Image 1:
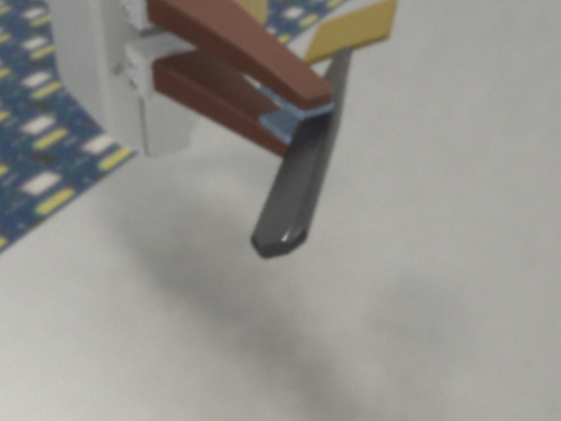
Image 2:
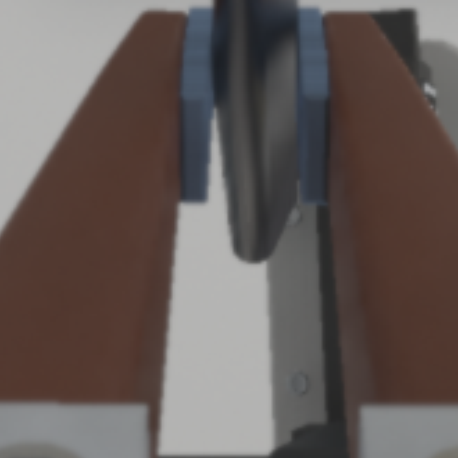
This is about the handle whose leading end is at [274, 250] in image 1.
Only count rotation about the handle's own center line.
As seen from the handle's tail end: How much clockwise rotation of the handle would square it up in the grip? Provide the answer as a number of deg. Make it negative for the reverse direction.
-24

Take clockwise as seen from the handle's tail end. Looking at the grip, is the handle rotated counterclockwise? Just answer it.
No

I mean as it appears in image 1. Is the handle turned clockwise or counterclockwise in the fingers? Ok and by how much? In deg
Counterclockwise, 24°

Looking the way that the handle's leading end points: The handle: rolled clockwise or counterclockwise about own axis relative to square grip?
Clockwise
